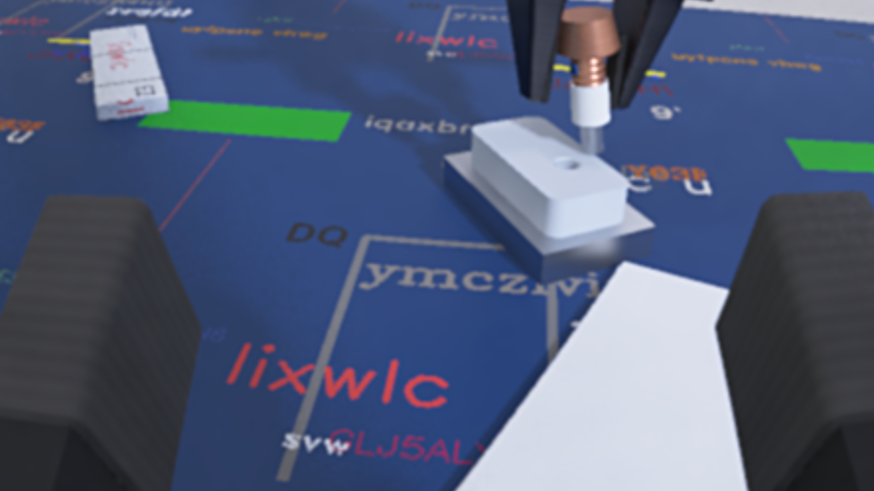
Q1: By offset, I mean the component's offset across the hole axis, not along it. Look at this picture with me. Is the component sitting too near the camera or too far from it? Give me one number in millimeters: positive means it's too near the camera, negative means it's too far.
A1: -8.7 mm
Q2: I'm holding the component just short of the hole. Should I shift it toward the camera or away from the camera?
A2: I should shift it toward the camera.
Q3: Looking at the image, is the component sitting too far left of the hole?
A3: No
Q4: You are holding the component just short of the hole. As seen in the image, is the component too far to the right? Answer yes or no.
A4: Yes
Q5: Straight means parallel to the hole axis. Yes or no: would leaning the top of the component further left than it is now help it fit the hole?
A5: no
